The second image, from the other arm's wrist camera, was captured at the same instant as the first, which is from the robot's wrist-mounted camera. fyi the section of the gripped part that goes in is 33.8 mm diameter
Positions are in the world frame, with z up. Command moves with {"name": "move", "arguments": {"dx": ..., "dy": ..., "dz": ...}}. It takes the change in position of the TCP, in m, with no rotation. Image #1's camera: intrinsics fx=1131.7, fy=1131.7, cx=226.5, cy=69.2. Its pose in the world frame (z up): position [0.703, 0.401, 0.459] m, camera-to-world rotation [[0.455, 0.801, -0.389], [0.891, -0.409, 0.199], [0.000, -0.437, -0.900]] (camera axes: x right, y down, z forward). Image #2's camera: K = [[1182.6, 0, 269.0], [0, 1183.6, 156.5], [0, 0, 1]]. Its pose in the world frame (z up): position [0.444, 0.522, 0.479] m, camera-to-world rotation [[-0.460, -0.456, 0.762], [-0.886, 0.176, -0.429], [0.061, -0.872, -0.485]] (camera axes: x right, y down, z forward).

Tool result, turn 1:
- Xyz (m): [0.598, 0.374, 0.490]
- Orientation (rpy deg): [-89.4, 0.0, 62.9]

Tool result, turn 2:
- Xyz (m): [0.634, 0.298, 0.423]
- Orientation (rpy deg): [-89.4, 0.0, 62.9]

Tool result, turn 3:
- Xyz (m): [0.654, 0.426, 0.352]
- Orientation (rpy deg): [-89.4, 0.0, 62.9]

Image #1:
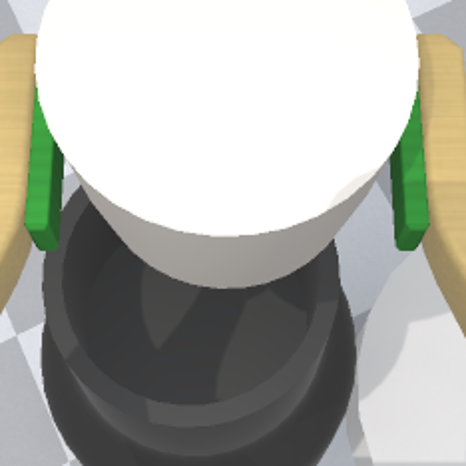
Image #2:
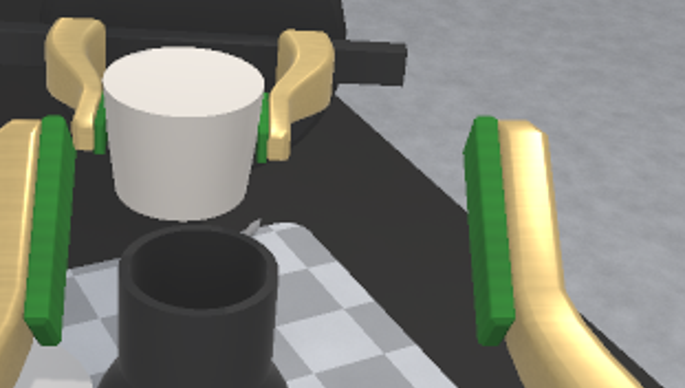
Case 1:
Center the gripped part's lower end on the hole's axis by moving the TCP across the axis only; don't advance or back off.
{"name": "move", "arguments": {"dx": 0.003, "dy": -0.007, "dz": 0.000}}
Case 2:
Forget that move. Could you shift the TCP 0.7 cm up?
{"name": "move", "arguments": {"dx": 0.000, "dy": 0.000, "dz": 0.007}}
